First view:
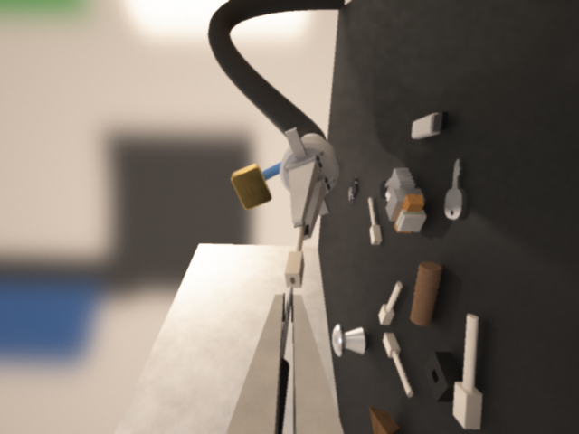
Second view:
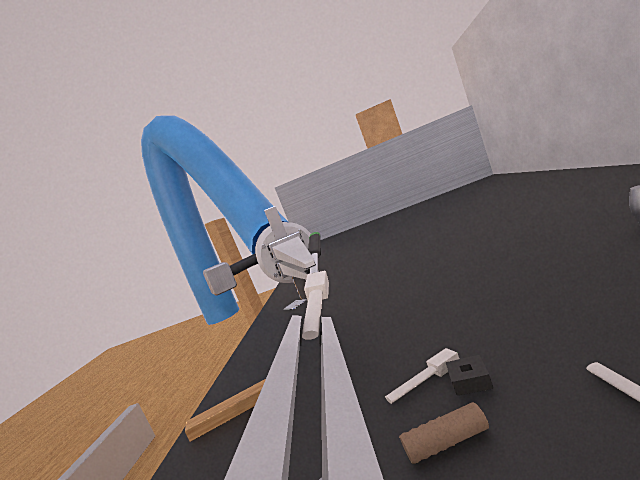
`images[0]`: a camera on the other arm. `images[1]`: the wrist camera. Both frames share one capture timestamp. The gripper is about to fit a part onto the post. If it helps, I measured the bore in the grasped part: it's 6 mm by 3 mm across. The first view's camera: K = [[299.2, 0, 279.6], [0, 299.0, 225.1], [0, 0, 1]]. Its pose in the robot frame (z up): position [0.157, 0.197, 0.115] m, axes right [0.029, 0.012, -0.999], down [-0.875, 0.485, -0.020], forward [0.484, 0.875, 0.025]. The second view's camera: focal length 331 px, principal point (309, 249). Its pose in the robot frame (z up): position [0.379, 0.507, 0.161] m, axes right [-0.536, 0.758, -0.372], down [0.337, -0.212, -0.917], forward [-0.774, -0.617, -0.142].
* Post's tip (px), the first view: (290, 289)
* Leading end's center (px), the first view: (292, 280)
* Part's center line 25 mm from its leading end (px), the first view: (297, 255)
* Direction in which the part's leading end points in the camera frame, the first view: [-0.16, 0.55, -0.82]
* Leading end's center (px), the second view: (318, 278)
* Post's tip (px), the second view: (313, 274)
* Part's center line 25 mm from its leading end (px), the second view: (315, 296)
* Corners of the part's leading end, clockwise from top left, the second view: (307, 274), (325, 270), (329, 283), (310, 287)
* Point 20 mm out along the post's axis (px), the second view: (313, 284)
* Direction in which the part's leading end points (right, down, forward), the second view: [0.08, -0.32, 0.95]
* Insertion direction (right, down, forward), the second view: [0.02, -0.26, 0.96]
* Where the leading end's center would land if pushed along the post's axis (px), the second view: (318, 272)
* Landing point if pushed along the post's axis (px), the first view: (291, 294)

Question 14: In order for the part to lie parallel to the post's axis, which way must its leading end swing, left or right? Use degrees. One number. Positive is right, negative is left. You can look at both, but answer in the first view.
1.4

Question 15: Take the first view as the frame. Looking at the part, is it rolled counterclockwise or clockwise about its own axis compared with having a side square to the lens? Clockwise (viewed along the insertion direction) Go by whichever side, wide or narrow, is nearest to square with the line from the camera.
Clockwise

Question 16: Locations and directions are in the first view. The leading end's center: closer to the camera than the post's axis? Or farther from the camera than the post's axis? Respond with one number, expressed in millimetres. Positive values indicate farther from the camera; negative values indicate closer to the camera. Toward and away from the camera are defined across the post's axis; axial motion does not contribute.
3.4

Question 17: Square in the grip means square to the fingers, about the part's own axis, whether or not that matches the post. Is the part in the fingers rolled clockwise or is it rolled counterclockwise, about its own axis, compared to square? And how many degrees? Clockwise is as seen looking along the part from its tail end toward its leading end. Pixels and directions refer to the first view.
16.6 degrees counterclockwise

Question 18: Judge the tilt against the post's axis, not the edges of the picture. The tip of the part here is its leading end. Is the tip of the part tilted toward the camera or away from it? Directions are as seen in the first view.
away

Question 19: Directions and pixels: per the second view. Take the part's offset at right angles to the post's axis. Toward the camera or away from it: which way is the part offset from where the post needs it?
Toward

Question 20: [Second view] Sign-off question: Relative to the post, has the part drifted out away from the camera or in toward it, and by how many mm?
In toward the camera, 1.2 mm
